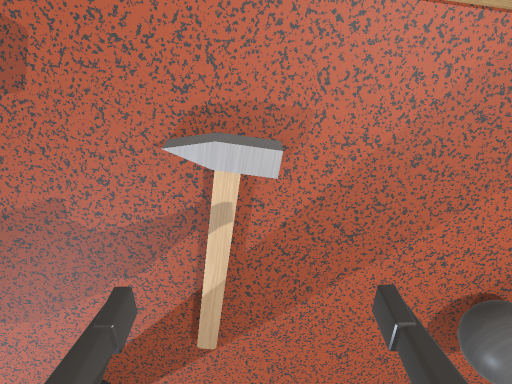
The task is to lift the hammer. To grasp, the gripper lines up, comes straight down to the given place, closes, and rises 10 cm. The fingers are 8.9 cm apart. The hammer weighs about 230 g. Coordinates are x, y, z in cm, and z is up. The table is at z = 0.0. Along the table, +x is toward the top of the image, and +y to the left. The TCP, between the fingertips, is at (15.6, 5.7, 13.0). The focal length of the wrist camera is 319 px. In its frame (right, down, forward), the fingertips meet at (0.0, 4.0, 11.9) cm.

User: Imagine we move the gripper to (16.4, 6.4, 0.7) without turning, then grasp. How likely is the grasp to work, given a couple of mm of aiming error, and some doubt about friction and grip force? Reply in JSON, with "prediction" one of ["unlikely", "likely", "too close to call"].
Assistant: {"prediction": "too close to call"}

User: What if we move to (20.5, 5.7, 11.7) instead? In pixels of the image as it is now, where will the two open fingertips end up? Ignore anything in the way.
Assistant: (121, 163) and (386, 162)

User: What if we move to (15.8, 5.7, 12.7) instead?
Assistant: (136, 289) and (372, 287)
